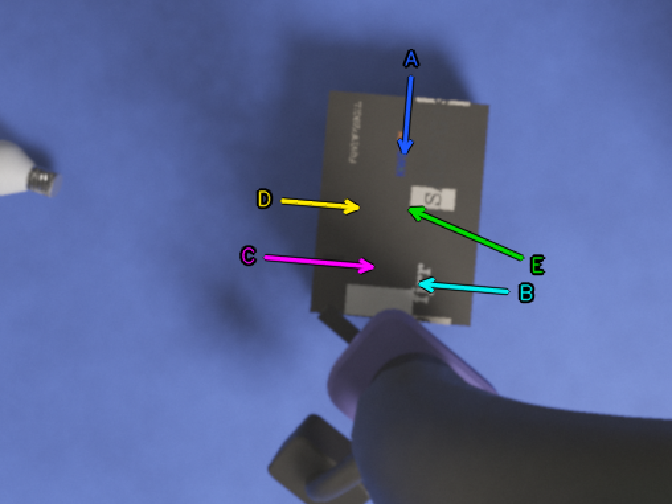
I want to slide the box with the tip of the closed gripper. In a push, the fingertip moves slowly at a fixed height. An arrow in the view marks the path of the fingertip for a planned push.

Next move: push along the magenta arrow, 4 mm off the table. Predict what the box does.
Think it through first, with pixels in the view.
The push goes from (265, 257) to (371, 266).
In the view, it goes mostly right.
The center of mass is at (399, 209).
The push's line passes below the center of mass.
Pushing right, below the center of mass, turns it counterclockwise.
Answer: It slides, and turns counterclockwise by about 30° (seen from above).
